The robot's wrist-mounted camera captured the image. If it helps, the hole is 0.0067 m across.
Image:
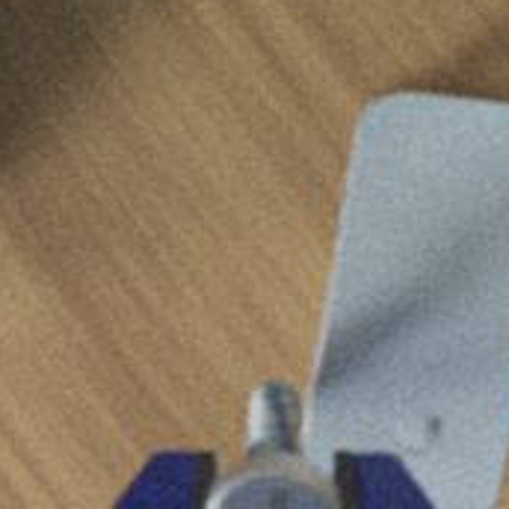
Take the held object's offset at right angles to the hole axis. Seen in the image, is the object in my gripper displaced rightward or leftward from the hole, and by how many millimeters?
Leftward, 17.7 mm

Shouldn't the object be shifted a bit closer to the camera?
No

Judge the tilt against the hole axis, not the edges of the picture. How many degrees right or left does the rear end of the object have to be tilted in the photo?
4° left.
